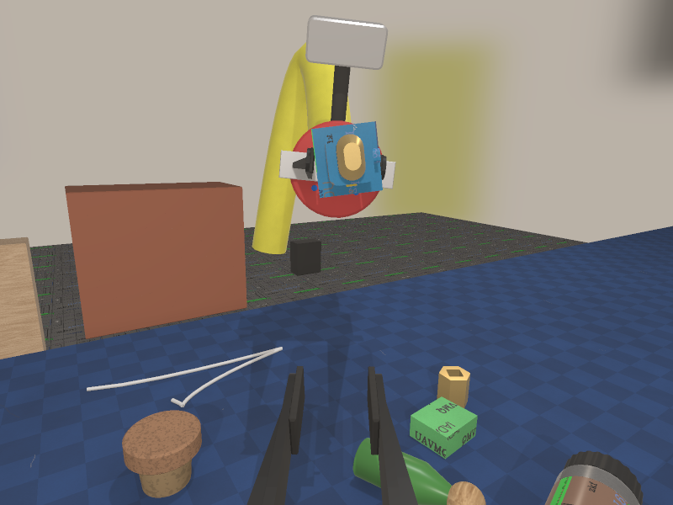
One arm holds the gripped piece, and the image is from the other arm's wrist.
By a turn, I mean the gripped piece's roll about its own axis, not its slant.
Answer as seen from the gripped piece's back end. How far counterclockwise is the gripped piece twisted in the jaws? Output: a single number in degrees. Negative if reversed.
-12
